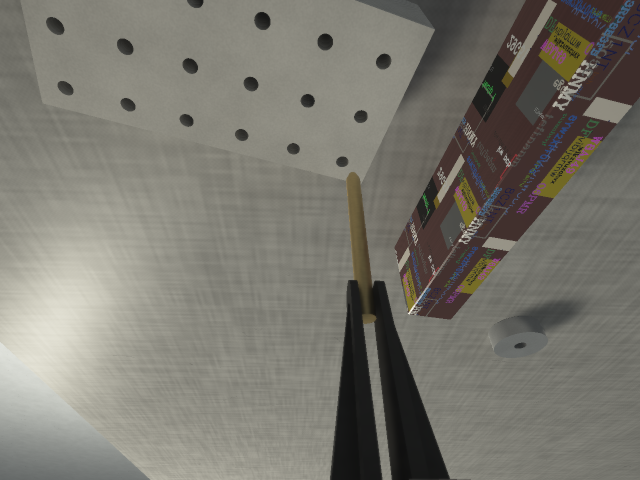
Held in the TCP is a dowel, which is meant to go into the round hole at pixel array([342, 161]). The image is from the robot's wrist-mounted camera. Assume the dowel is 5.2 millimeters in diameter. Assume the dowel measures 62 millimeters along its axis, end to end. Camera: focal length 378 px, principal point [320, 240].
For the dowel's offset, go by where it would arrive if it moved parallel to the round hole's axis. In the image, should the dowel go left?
Yes
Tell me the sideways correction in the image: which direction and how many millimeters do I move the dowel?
Left, 3.6 mm
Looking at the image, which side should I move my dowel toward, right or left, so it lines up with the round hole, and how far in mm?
Left, 3.6 mm
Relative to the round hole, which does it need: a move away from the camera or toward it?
away
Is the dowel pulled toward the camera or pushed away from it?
pulled
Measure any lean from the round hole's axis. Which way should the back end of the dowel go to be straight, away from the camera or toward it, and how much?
Toward the camera, 3 degrees.
